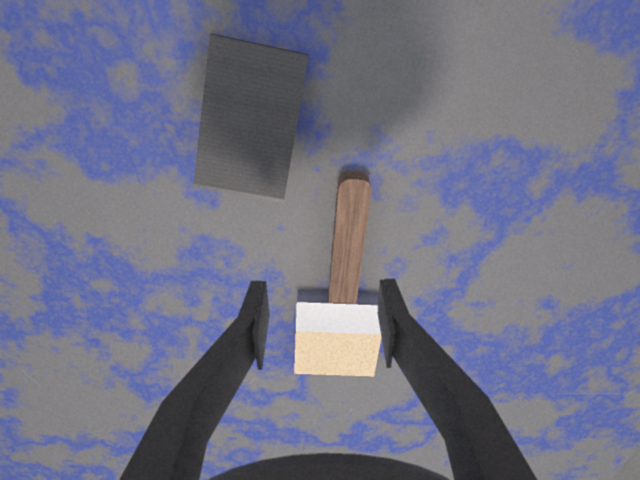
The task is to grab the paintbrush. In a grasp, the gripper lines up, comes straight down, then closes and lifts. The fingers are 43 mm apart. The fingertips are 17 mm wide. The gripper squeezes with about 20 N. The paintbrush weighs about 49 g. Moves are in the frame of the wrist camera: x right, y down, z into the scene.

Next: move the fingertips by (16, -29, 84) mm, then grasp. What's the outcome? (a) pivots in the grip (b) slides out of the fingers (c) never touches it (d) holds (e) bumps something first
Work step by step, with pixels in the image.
Open fingertips: (312, 229) and (385, 228)
Their height above the table: 8 mm
Way in: clear.
The fingers overlap it by 4 mm from their tips.
Width at the pads: 18 mm
Once gripped, the pads press on it head-on.
Weight: about 49 g
Center of mass: (340, 307), 64 mm horizontally from the middle of where it's gripped
The pads can hold that.
Answer: d
